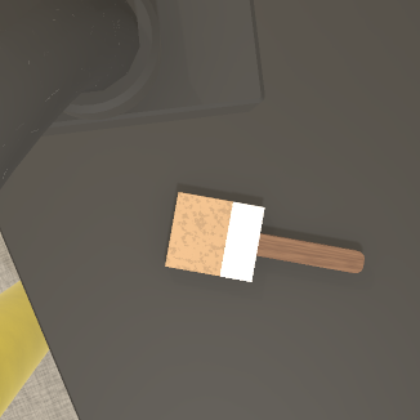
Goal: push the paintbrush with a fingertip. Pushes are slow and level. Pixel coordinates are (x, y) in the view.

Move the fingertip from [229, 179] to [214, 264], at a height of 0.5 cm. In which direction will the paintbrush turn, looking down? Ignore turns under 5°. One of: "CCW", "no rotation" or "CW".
CCW
